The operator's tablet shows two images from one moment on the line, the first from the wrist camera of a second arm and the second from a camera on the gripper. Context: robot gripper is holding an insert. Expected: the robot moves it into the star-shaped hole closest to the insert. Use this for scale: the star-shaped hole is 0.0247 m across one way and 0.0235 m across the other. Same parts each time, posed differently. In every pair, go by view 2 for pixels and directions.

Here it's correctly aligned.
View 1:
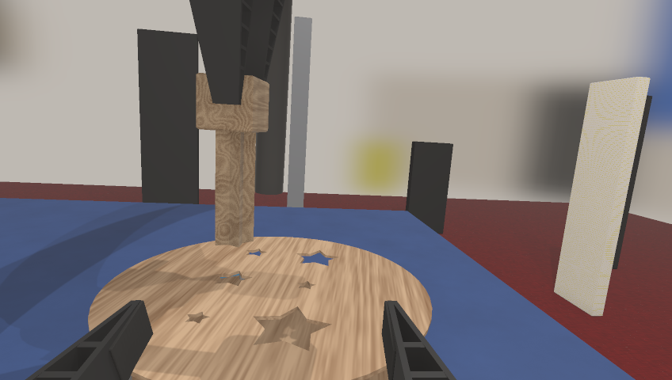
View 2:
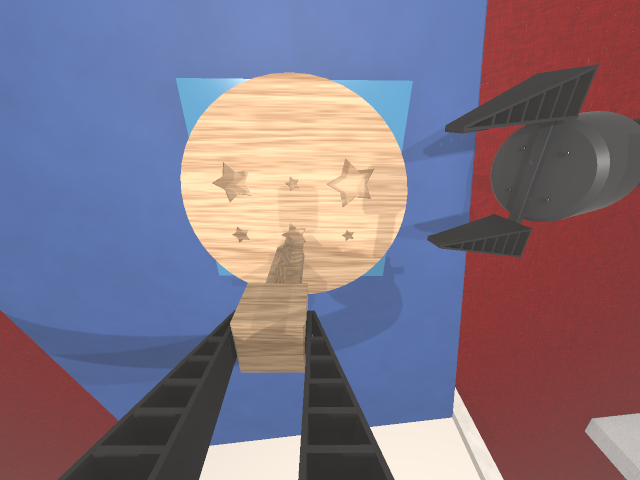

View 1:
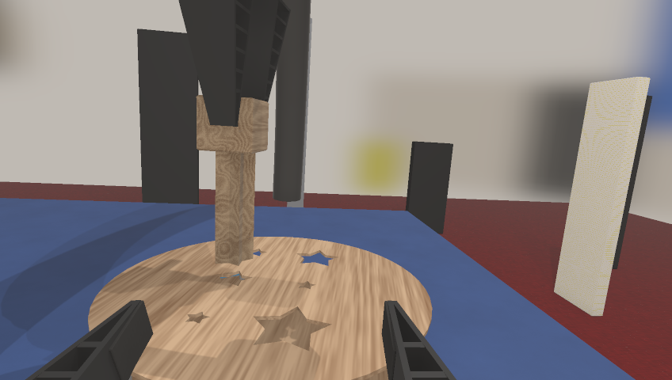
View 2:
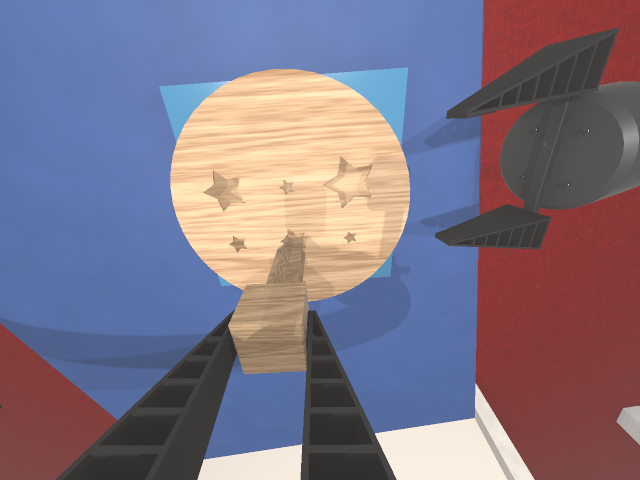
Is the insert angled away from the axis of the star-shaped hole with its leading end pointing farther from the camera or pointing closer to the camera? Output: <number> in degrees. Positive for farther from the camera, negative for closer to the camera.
0
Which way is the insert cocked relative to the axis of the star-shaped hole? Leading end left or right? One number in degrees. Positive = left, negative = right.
0
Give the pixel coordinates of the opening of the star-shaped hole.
(293, 240)
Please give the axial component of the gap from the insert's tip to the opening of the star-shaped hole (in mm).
13 mm

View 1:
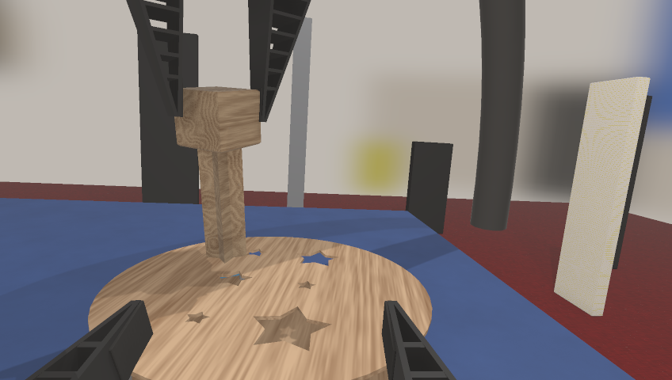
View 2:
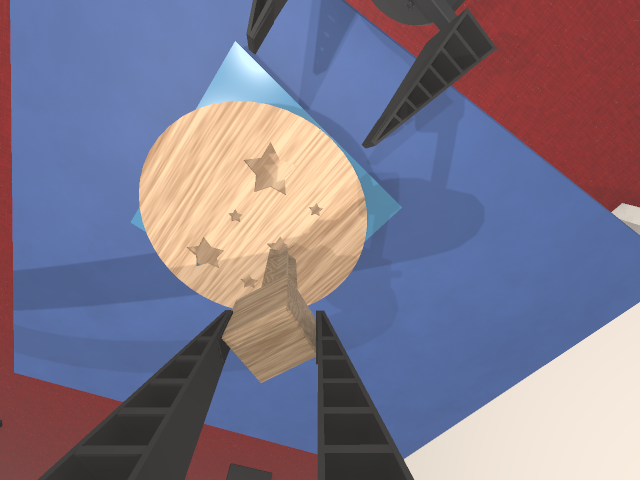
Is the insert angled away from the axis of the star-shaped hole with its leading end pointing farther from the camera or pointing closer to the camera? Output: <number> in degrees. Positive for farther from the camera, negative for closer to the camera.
8
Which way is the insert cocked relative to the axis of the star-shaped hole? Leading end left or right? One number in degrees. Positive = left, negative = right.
4
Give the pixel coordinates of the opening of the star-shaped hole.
(280, 248)
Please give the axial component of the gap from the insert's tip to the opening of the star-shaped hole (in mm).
18 mm

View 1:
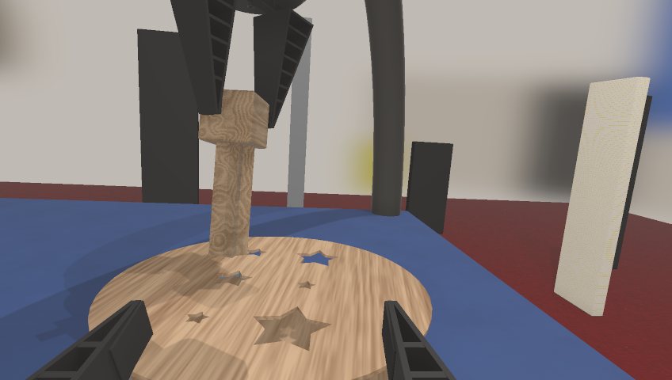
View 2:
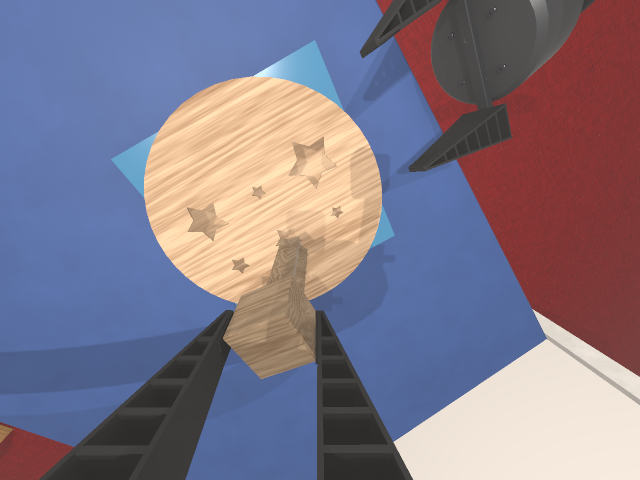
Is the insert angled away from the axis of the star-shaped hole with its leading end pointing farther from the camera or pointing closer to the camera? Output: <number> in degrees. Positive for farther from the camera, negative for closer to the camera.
-5
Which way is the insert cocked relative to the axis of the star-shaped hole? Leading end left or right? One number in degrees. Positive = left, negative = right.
-9
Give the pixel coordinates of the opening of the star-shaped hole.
(288, 238)
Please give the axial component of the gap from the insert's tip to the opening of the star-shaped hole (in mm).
17 mm

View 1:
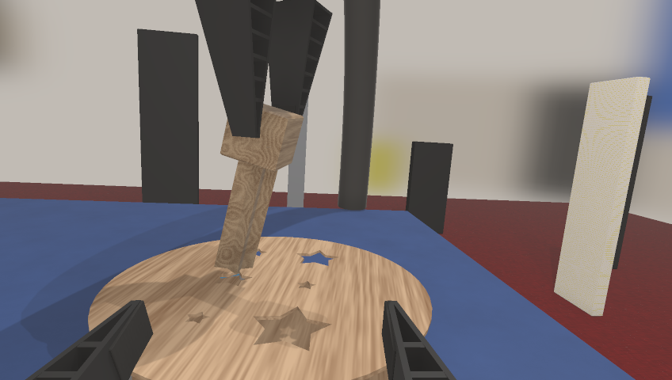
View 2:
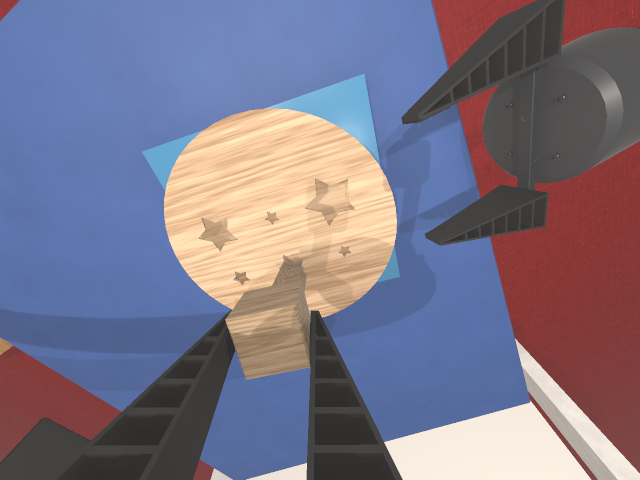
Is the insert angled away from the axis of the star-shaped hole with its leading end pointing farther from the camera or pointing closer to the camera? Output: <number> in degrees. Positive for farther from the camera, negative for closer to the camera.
14
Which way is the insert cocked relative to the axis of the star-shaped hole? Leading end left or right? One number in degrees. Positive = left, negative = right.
-3
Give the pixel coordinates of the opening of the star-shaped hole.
(291, 264)
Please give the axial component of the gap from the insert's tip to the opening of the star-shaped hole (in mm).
11 mm
